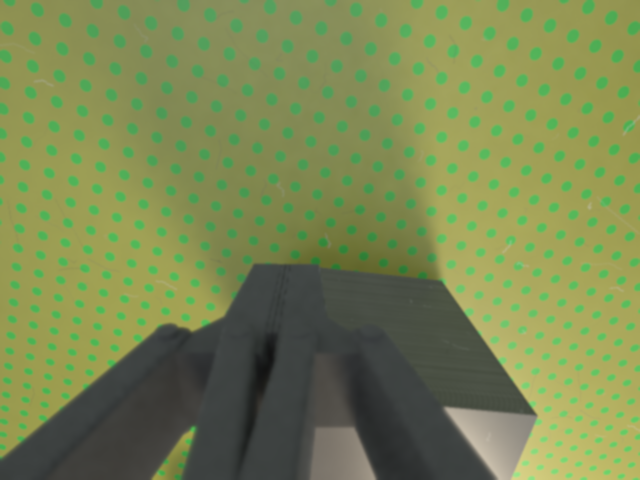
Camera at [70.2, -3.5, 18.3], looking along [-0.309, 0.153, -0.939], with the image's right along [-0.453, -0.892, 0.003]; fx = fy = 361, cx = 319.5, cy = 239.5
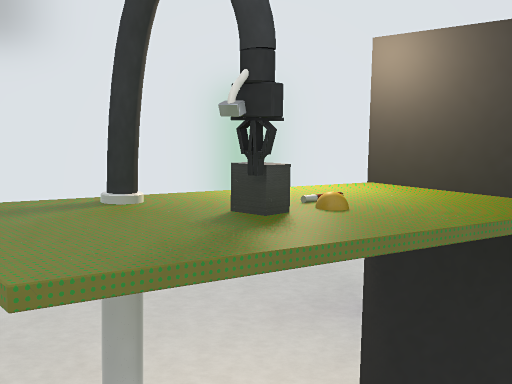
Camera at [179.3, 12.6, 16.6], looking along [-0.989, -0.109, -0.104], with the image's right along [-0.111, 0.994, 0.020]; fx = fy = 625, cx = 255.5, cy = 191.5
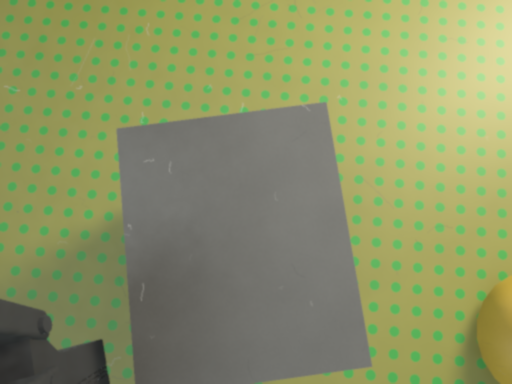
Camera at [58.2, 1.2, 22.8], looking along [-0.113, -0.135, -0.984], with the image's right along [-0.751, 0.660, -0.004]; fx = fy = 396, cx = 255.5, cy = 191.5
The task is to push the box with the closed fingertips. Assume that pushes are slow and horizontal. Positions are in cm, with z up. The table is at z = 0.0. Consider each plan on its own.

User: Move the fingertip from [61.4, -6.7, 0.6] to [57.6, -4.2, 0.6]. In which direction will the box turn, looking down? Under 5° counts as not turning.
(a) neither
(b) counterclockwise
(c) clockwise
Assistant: c

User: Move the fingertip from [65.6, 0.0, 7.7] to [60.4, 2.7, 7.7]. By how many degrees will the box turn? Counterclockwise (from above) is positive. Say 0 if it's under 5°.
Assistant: 28

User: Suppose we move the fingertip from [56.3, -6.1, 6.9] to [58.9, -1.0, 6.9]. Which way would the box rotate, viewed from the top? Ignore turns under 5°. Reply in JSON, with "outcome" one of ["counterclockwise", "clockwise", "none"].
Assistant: {"outcome": "counterclockwise"}

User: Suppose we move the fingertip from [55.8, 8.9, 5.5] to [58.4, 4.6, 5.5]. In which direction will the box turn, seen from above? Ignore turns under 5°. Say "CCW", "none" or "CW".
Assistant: CW
